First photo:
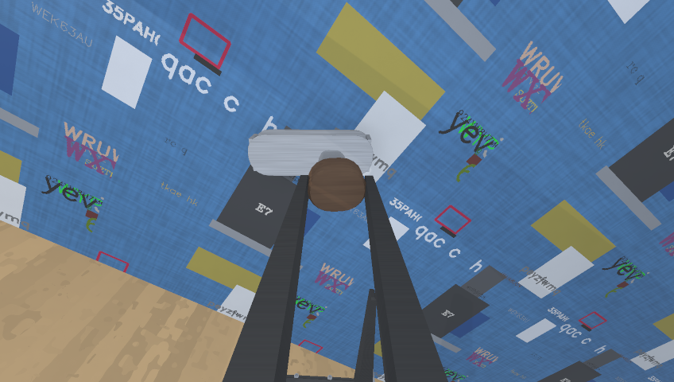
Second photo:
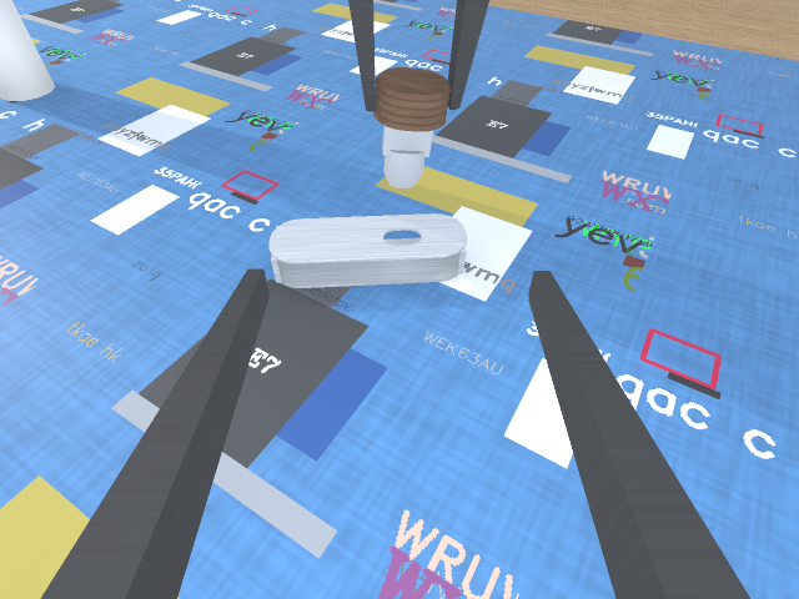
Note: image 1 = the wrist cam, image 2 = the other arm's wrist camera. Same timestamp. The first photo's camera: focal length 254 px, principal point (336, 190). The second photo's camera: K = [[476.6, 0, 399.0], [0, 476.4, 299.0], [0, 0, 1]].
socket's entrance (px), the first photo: (331, 158)
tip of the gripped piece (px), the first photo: (331, 157)
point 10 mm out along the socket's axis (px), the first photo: (331, 162)
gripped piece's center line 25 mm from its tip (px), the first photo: (334, 172)
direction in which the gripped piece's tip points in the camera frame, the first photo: [-0.09, -0.48, 0.87]
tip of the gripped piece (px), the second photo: (401, 182)
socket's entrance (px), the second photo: (402, 236)
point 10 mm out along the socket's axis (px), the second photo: (402, 221)
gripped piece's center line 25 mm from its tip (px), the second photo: (407, 136)
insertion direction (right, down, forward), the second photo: [-0.01, 0.69, 0.73]
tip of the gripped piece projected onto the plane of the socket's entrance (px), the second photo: (401, 224)
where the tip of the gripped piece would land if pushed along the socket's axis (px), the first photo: (332, 146)

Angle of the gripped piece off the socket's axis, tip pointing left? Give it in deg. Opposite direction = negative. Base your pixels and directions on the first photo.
5.1

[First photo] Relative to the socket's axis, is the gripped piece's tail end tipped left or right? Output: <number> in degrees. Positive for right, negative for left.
5.1

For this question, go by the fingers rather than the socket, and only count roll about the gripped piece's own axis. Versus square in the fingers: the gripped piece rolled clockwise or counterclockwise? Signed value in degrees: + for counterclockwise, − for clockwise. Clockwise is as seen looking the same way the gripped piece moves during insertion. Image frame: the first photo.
-0.1

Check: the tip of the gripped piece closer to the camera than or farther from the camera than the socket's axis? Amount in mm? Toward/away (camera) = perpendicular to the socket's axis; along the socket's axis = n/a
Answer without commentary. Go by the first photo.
10.2 mm closer

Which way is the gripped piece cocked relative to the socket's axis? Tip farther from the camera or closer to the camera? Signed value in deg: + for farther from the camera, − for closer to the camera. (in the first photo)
-1.2

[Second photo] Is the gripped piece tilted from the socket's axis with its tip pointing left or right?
left
